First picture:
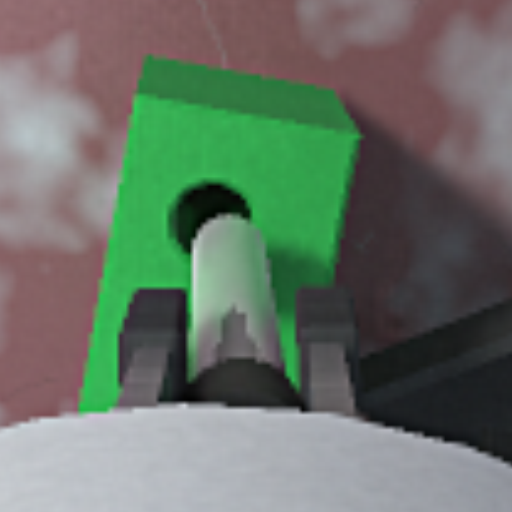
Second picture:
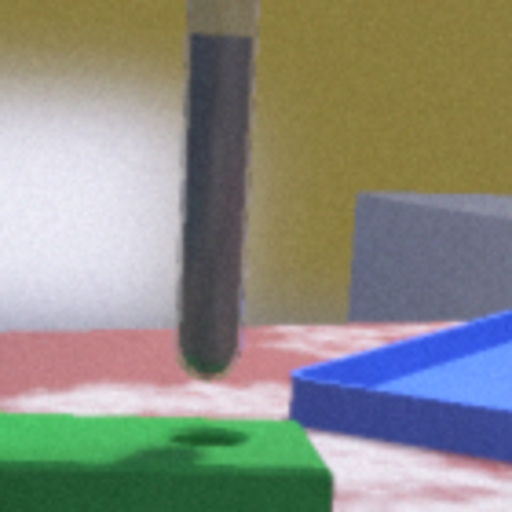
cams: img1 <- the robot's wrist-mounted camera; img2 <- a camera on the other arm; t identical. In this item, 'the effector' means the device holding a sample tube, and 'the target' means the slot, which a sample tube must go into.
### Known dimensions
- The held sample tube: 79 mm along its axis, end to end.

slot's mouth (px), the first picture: [212, 224]
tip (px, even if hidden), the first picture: [228, 243]
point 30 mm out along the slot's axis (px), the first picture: [215, 279]
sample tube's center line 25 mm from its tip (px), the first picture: [232, 292]
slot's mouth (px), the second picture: [205, 436]
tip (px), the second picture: [206, 380]
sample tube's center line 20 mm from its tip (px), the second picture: [213, 226]
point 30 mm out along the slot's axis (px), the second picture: [216, 210]
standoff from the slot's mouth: 8.0 mm
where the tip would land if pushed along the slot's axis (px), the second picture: [204, 439]
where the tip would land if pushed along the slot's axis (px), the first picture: [227, 230]

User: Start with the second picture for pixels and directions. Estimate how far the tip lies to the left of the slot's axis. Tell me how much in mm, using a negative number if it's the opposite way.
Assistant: 0.2

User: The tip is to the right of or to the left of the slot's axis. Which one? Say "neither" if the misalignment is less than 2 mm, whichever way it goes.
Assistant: neither

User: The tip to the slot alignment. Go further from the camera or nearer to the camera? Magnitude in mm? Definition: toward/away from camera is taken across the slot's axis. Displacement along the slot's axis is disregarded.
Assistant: 2.0 mm further

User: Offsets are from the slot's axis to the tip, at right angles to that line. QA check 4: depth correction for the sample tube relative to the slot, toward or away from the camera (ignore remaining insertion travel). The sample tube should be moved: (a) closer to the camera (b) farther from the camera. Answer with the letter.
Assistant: b
